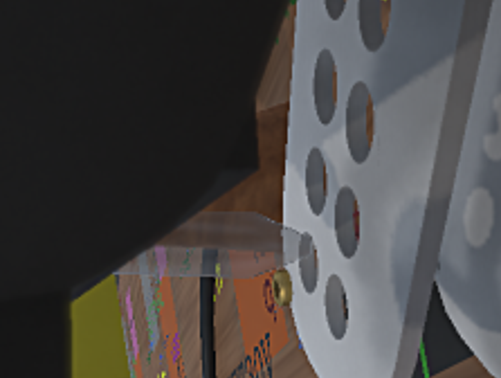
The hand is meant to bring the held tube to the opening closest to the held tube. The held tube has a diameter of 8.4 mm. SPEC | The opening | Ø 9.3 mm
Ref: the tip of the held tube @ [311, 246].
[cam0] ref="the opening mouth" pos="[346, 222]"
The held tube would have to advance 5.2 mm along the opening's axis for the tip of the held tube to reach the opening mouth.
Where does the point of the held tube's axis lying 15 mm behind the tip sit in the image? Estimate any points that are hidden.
[198, 244]
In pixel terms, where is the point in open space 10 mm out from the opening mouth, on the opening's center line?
[271, 233]
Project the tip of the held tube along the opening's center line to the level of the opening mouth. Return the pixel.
[351, 240]
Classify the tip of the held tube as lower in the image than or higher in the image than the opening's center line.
Lower
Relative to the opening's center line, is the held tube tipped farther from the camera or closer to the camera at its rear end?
Farther
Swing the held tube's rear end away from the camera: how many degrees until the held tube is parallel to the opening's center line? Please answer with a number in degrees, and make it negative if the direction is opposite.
-24
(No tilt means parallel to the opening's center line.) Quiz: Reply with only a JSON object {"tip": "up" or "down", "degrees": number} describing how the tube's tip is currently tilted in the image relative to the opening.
{"tip": "down", "degrees": 9}
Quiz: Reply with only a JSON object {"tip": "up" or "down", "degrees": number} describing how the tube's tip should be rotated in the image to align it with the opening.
{"tip": "up", "degrees": 9}
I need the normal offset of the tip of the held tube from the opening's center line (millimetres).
2.7
